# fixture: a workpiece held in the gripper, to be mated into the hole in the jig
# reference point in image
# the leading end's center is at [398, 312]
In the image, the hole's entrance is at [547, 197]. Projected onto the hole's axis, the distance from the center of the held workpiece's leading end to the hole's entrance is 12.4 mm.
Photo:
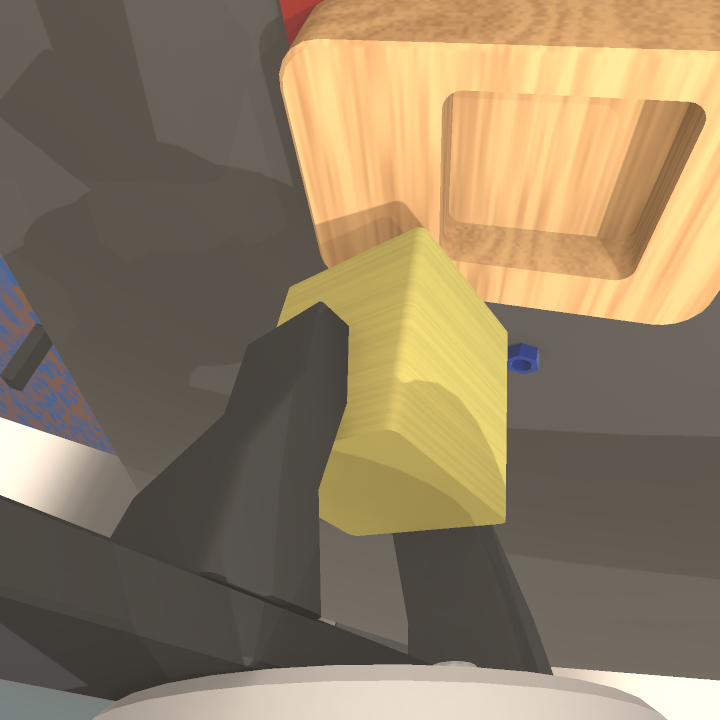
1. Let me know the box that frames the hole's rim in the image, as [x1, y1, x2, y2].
[438, 89, 715, 282]
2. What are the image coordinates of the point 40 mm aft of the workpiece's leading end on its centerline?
[370, 478]
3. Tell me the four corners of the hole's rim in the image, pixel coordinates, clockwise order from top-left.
[442, 89], [715, 103], [629, 282], [438, 259]
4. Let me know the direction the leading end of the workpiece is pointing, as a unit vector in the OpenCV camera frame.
[0.16, -0.80, 0.57]
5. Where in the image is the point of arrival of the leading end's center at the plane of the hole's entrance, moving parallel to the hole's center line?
[410, 270]
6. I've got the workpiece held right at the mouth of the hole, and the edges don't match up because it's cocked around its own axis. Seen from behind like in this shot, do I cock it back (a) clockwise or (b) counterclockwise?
a
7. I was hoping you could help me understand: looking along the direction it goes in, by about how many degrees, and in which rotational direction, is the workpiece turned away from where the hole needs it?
33° counterclockwise
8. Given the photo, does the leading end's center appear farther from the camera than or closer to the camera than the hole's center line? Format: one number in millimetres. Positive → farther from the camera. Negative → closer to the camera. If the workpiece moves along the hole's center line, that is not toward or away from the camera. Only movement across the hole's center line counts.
27
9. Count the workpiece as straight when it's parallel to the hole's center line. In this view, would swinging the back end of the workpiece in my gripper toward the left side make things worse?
No
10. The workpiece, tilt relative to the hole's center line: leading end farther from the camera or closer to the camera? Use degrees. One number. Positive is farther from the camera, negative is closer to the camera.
5
